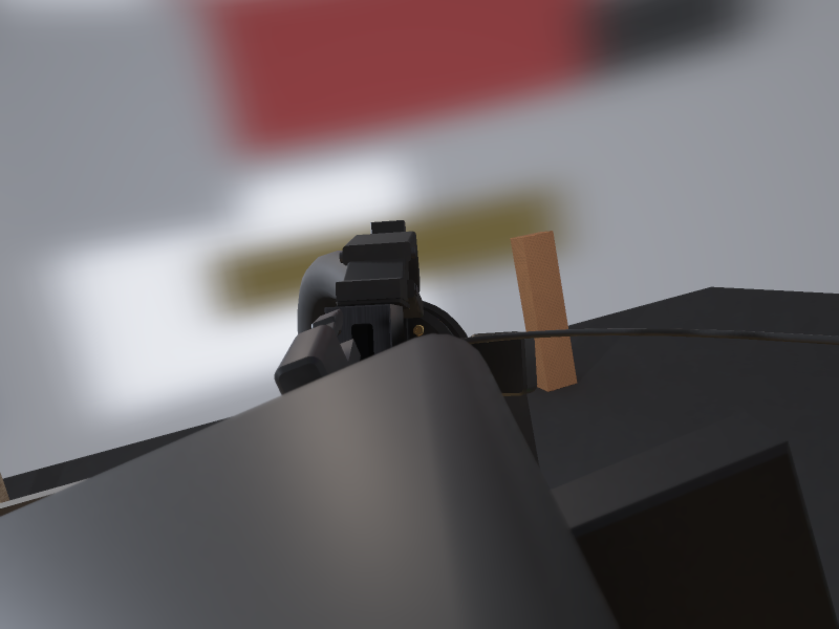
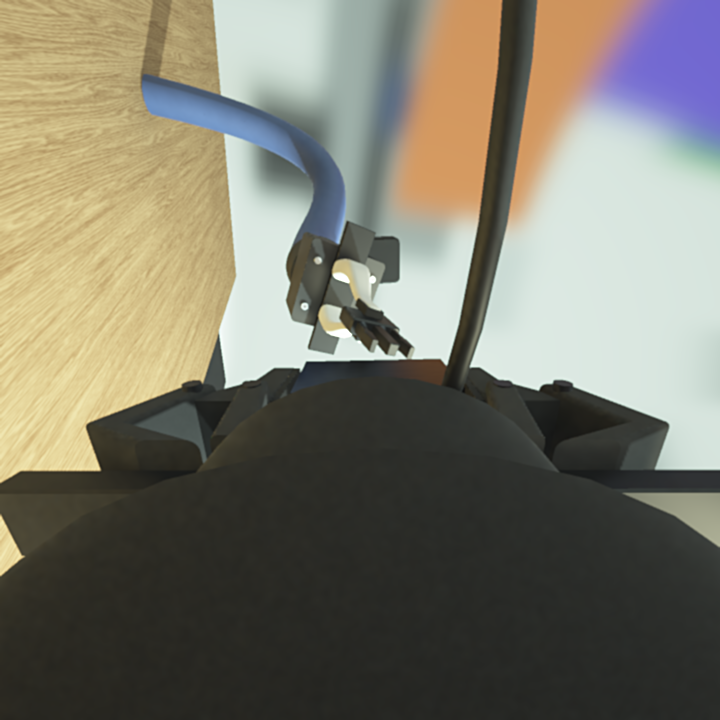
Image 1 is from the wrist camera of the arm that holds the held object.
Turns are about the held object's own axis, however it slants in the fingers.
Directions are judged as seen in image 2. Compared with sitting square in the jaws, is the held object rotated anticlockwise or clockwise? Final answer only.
anticlockwise
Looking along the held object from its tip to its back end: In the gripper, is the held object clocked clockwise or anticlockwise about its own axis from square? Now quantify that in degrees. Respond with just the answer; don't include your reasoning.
anticlockwise, 3 degrees
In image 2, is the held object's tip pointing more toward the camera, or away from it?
toward
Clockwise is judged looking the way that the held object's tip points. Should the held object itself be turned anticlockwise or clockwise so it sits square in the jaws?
anticlockwise
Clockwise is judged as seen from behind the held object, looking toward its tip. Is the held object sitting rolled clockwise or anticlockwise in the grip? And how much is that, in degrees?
clockwise, 3 degrees
